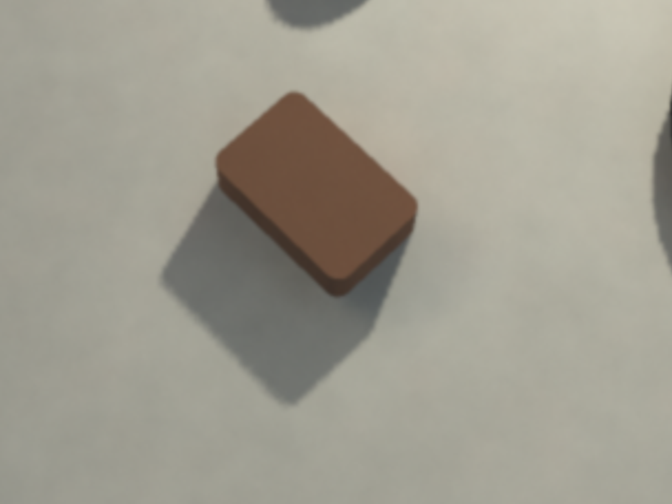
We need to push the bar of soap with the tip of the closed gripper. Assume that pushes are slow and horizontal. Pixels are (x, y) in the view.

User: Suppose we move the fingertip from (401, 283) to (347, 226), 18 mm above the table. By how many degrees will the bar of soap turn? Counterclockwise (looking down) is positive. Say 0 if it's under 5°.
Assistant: 0
